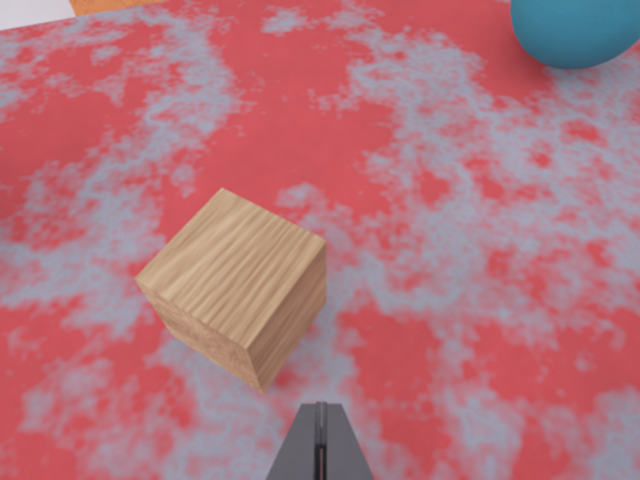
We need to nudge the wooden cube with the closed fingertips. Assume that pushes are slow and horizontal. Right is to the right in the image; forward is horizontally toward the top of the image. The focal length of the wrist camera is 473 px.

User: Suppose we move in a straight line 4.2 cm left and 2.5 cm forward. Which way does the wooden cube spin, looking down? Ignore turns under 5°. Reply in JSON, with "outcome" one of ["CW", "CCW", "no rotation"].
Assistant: {"outcome": "CW"}

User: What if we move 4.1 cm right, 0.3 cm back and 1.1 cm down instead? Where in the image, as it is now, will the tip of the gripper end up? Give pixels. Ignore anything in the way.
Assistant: [447, 439]

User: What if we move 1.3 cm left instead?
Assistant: [281, 421]

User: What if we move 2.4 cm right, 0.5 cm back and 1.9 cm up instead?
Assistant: [407, 420]

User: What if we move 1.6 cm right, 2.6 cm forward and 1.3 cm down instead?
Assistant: [365, 354]
